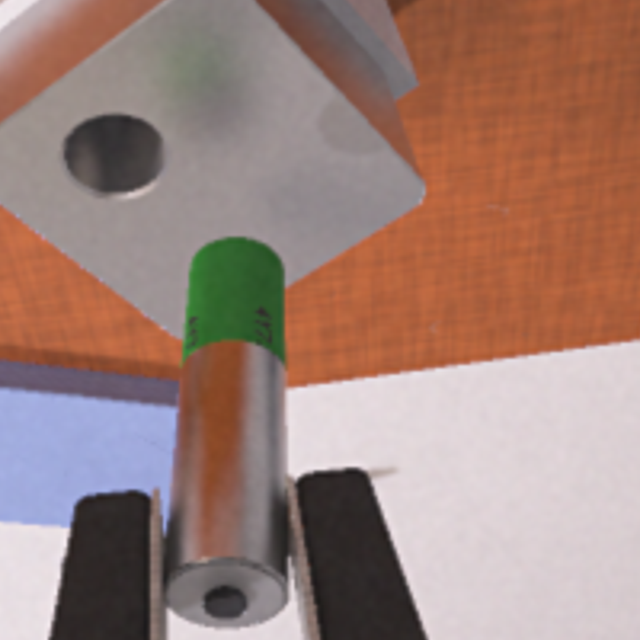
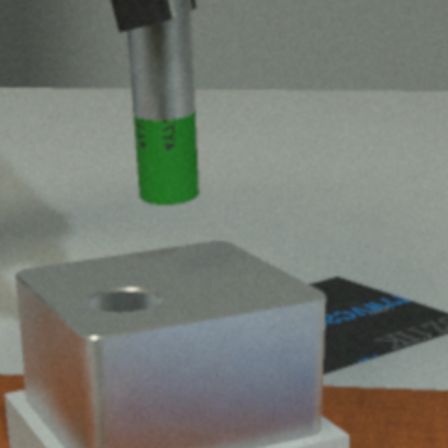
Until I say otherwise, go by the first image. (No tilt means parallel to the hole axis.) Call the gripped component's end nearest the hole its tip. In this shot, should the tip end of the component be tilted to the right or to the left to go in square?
It should be tilted to the left.
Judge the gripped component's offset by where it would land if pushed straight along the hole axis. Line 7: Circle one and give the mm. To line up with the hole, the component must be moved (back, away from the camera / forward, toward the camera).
Forward, toward the camera, 6.7 mm
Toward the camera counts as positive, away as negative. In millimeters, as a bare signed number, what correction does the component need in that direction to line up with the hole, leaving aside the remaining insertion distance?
6.7
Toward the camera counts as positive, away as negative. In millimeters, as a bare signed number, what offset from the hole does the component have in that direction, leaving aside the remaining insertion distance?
-6.7
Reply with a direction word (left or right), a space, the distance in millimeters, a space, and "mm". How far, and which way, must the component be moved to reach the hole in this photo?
left 18.2 mm
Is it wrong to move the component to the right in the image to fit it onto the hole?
Yes
